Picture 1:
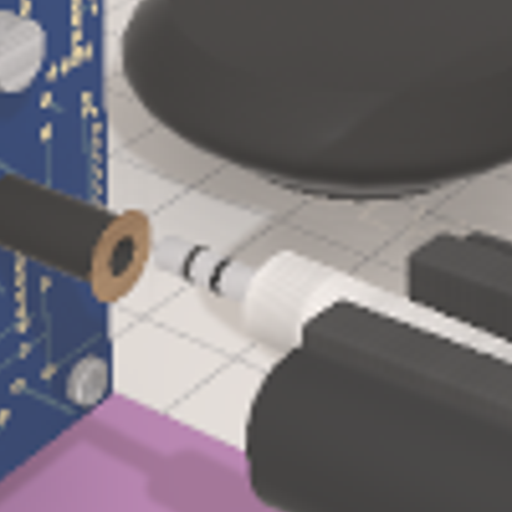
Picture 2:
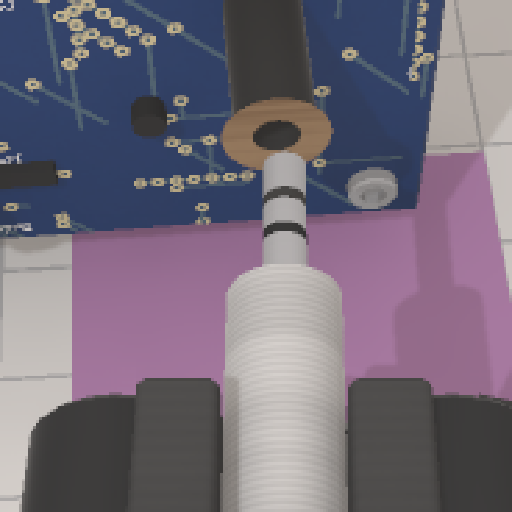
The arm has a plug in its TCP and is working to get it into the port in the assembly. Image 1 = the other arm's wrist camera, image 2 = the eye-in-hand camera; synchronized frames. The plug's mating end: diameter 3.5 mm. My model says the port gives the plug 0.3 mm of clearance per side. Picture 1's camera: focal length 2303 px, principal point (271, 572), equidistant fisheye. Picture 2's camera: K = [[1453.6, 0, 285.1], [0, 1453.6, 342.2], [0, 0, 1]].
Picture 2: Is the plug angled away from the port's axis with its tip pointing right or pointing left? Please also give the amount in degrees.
Right, 5 degrees
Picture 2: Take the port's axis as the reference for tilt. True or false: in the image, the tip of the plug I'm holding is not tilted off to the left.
True
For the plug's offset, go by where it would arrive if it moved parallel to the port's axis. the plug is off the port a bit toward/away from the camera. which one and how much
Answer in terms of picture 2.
toward, 2.4 mm
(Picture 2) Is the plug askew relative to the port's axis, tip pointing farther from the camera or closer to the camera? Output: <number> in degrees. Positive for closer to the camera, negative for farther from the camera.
-4
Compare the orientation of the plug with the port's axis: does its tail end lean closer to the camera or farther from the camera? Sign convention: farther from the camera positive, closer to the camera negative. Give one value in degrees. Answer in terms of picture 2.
-4
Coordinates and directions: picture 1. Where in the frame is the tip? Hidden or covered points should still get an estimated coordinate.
(162, 249)
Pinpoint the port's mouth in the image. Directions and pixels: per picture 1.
(121, 256)
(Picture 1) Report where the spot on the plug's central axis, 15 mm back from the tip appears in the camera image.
(282, 301)
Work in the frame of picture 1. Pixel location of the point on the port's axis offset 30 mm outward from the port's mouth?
(383, 363)
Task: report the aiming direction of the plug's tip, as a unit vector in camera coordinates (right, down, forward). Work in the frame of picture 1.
[-0.76, -0.39, 0.52]
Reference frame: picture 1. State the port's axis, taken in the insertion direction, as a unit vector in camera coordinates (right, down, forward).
[-0.82, -0.39, 0.43]
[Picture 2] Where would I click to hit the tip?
(284, 161)
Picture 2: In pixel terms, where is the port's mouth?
(276, 135)
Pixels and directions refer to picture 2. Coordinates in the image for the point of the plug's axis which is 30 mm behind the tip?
(284, 481)
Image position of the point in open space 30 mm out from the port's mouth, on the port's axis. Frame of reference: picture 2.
(312, 446)
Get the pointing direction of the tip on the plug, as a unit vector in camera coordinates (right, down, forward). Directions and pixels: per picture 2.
[0.00, -0.83, 0.56]
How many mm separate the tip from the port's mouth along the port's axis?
4.7 mm
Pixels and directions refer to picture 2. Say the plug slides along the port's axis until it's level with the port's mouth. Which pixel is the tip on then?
(279, 117)
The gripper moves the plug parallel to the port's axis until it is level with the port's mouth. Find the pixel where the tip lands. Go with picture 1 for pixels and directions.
(122, 234)
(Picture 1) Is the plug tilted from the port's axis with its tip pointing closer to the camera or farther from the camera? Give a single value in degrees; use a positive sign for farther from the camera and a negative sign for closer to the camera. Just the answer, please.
6
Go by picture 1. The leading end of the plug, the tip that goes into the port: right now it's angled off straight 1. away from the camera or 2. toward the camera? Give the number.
1
